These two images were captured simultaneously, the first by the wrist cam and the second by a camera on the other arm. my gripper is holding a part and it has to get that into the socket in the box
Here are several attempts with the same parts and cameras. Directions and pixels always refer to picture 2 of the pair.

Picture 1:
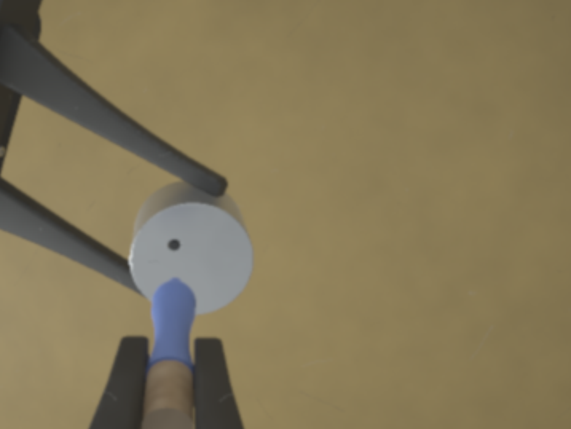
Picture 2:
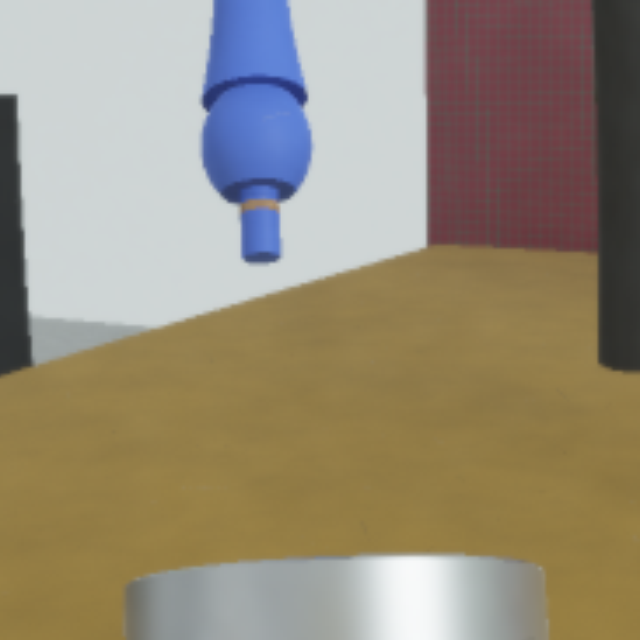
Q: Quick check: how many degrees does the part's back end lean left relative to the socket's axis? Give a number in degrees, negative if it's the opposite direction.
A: 2
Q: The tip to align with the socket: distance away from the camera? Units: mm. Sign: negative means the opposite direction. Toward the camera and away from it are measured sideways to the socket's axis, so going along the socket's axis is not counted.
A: 0.6
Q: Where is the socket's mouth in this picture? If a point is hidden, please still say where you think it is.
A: (290, 575)

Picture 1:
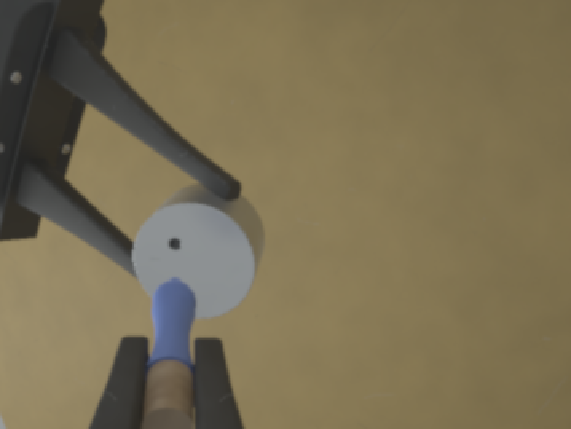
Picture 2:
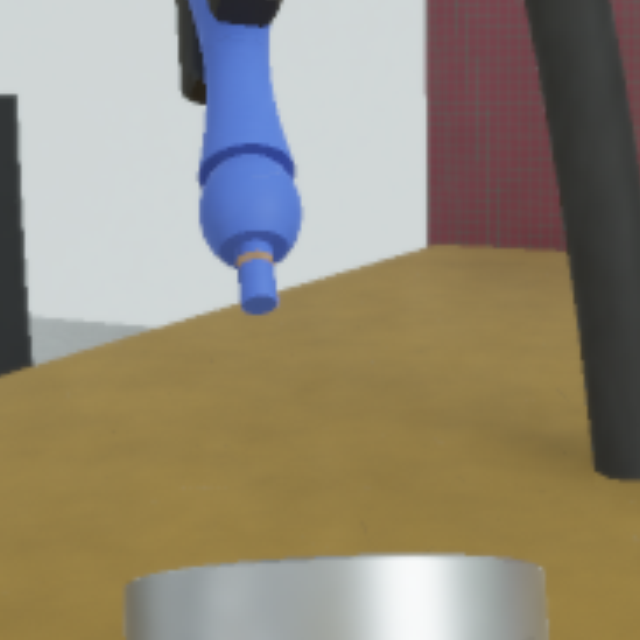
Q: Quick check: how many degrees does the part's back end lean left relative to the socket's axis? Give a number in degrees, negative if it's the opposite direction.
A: 4
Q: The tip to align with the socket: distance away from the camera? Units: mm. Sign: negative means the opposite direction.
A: -7.4
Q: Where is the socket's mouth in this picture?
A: (290, 575)
